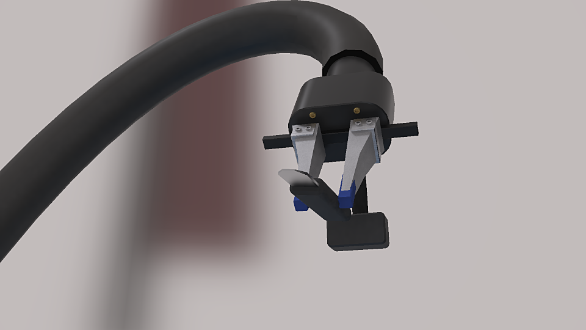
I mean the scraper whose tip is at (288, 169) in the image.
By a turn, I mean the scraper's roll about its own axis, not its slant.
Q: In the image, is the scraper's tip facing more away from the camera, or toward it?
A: toward
